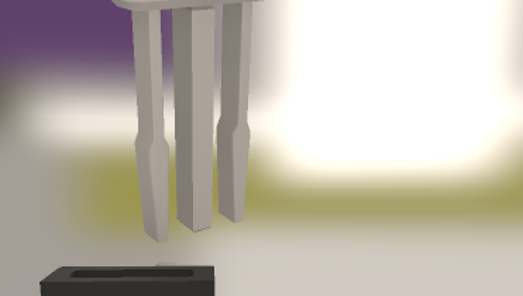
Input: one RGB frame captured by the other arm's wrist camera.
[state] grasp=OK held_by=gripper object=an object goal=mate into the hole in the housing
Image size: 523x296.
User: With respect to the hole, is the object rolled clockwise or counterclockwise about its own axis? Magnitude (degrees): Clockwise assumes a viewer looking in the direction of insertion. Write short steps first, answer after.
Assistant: Across its tip, its midline runs from [151, 237] to [234, 215]
Matched to the hole, that would run from [145, 225] to [242, 226]
So it's rolled about 32° counterclockwise
=> 32° counterclockwise

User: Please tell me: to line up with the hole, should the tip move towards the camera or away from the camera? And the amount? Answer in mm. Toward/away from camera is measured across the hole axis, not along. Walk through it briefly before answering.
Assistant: Tip at [194, 225], hole at [132, 273]
Gap along the axis ≈ 5.8 mm
Pushed straight in, it lands at [194, 264]
Its miss has a component of 7.2 px away from the camera
Scale that way ≈ 1.17 px/mm
Offset = 7.2 / 1.17 = 6.2 mm
=> 6.2 mm towards

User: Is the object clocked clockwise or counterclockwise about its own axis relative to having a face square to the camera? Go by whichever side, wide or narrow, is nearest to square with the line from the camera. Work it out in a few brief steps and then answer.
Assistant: Across its tip, its midline runs from [151, 237] to [234, 215]
Square to the camera, that would run from [145, 226] to [242, 225]
So it's rolled about 31° counterclockwise
=> counterclockwise

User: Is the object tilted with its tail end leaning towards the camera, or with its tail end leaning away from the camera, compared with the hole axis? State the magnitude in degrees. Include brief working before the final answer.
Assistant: If it were straight, the object would be seen about 84° from end-on
It's seen about 65° from end-on
Its tail end leans 84 - 65 = 19° towards the camera, so its tip points away from the camera
=> 19° towards

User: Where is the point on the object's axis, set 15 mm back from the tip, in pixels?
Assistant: [193, 124]
